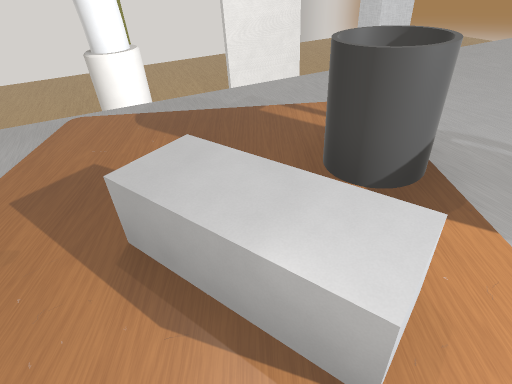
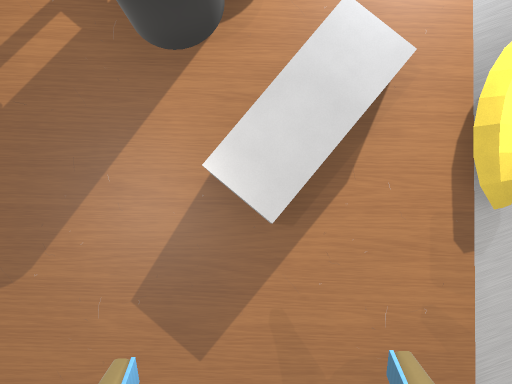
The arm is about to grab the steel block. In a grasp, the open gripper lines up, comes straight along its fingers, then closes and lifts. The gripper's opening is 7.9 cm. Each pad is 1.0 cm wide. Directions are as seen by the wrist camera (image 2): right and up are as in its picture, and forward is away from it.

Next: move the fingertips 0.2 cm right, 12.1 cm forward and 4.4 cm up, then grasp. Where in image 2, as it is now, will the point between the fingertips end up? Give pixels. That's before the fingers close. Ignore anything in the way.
[262, 210]

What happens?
It slips out as the fingers close.

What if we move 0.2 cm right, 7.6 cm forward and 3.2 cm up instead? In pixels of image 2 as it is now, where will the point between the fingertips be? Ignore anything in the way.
[263, 238]

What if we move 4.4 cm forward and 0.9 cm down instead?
[260, 342]
